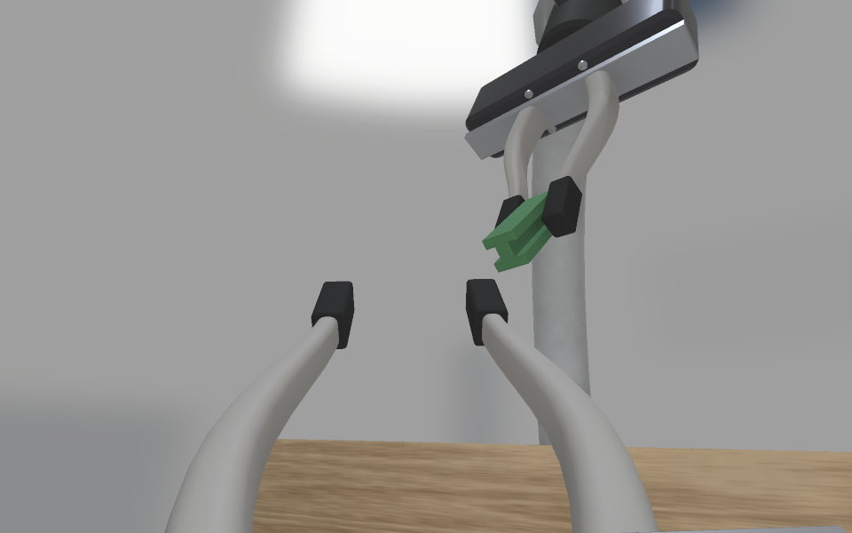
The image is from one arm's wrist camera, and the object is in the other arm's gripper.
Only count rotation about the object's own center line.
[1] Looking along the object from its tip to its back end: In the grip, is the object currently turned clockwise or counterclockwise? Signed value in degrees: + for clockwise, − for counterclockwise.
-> -1.5

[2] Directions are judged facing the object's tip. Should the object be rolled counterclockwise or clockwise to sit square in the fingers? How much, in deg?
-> Clockwise, 1.5 deg
